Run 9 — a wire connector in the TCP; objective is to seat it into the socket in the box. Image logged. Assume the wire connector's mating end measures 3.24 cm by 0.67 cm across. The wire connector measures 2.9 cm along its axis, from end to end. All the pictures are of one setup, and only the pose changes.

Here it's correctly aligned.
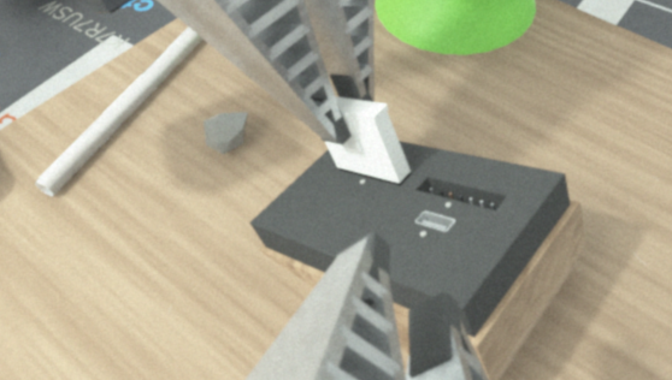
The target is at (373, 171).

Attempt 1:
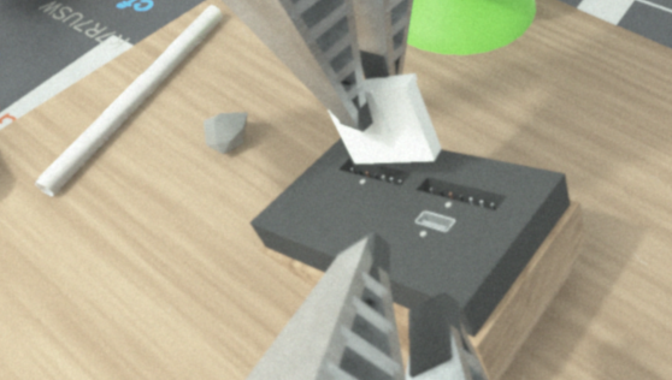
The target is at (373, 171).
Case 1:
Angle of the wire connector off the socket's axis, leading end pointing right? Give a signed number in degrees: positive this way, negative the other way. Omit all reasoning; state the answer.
2
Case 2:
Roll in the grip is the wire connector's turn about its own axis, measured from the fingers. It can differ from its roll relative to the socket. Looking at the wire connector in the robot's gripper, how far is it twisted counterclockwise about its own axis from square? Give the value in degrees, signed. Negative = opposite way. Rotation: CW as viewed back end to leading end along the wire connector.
14
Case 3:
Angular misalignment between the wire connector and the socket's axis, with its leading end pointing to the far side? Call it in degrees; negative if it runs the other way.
-2
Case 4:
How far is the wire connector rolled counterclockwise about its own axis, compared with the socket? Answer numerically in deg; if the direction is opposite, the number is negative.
14

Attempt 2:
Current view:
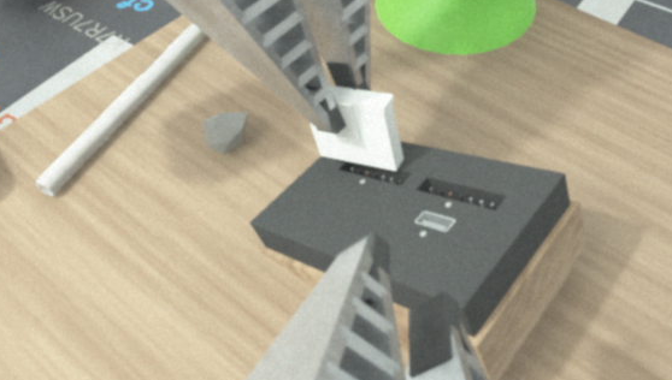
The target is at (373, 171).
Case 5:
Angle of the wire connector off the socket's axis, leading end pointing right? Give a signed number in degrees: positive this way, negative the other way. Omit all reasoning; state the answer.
-7
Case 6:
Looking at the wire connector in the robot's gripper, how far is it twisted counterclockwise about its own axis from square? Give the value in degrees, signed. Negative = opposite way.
12
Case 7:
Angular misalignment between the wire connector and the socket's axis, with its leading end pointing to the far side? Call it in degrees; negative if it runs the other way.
8
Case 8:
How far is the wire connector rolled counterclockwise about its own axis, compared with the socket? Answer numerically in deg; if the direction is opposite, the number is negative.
12

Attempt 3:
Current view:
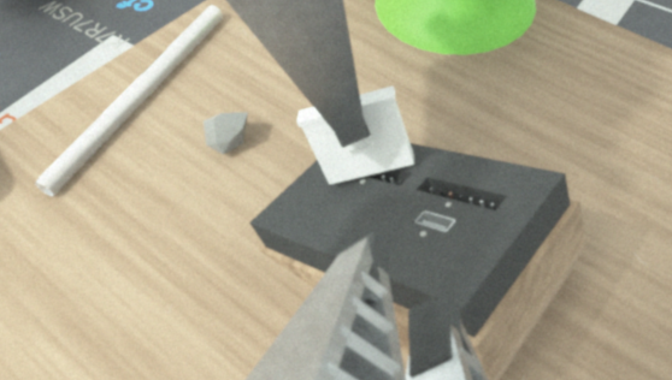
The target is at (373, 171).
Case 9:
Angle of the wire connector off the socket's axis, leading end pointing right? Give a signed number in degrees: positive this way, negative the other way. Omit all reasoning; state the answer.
-2
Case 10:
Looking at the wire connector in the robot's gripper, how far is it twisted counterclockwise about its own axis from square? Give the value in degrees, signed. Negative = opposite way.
-15
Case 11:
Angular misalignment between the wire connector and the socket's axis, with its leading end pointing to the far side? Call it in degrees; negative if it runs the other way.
2
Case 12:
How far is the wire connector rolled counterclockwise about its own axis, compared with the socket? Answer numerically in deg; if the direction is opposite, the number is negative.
39

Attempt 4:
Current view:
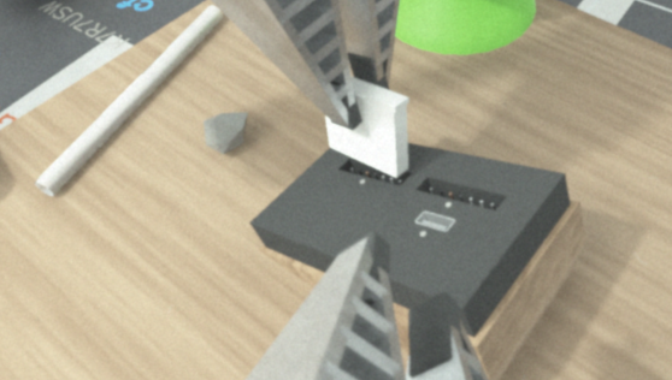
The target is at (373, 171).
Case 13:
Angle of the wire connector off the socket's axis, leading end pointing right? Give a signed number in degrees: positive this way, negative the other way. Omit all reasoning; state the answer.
-16
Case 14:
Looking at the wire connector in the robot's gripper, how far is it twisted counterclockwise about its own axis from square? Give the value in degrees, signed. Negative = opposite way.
-1
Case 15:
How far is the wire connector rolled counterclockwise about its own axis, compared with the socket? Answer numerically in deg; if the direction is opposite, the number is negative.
0

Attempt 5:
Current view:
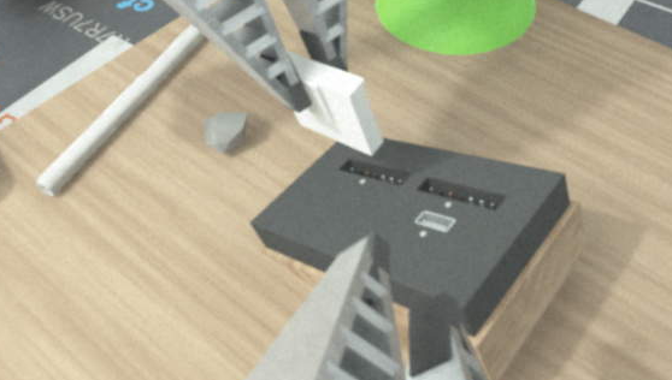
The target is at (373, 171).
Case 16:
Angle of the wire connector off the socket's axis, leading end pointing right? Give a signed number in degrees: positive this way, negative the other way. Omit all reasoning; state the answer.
-1
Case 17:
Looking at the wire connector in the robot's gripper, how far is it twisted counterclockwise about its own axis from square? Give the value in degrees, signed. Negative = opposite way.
13
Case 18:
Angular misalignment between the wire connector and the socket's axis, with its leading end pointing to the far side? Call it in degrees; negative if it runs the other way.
16
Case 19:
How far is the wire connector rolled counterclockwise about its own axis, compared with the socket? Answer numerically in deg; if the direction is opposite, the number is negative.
-1

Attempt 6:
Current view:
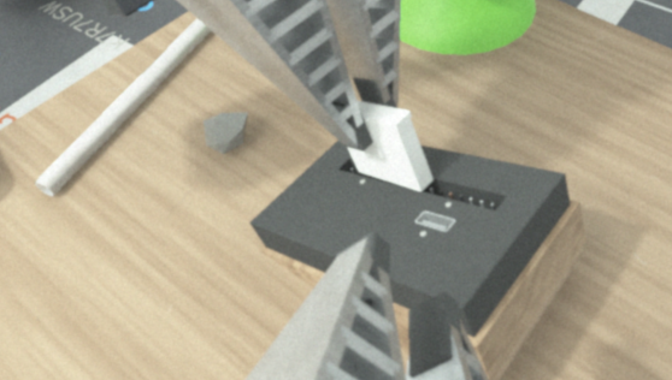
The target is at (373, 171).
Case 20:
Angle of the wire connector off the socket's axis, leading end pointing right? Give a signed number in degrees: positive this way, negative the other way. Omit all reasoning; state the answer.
0
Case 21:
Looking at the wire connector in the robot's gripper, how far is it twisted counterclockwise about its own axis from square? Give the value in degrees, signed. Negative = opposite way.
0
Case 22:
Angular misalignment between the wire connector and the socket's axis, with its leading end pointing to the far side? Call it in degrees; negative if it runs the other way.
0
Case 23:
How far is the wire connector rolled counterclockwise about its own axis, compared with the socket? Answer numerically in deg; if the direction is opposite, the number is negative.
-3

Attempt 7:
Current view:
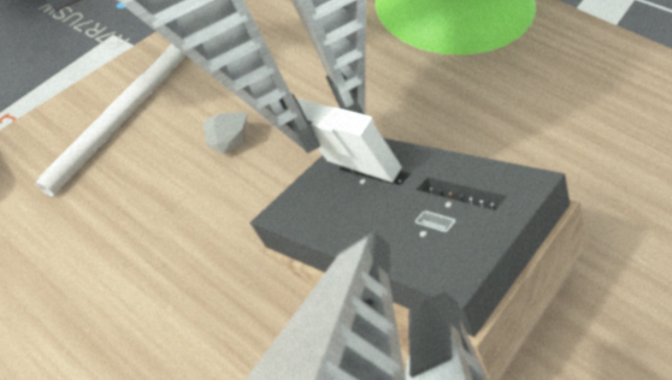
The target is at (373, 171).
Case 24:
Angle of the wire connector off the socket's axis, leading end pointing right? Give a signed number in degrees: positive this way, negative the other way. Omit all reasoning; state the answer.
8
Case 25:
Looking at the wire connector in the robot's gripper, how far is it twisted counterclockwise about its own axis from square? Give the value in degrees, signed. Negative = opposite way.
30
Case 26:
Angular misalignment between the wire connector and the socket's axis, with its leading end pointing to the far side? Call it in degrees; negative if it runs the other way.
14
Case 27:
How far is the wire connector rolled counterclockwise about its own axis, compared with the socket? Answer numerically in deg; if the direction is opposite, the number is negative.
1
